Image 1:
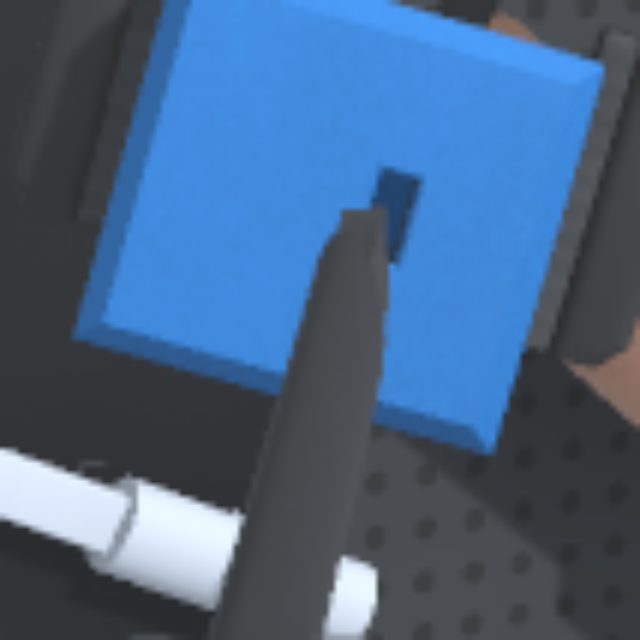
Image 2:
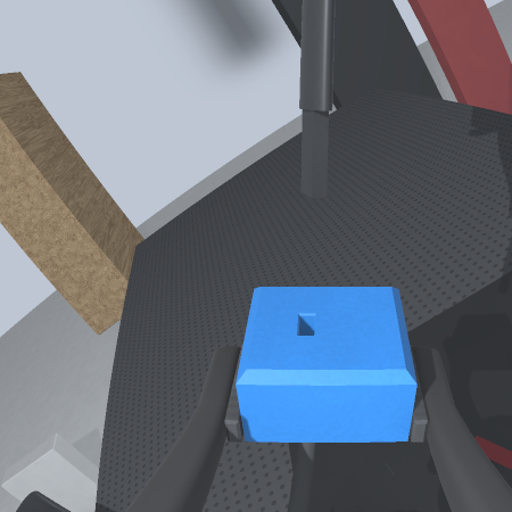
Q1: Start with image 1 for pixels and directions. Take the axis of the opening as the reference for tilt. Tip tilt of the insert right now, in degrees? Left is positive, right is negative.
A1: -4°
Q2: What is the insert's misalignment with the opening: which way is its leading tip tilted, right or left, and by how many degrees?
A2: Right, 4 degrees
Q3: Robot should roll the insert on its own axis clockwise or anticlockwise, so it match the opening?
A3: clockwise
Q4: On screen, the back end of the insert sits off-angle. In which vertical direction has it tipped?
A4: Down
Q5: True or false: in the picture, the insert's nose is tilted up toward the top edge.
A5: True
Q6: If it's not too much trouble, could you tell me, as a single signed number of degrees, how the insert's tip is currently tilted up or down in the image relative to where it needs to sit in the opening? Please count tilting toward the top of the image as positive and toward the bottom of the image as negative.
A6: +12°
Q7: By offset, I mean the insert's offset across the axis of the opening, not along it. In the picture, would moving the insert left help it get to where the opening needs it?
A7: No
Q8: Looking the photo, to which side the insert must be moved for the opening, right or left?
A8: Right
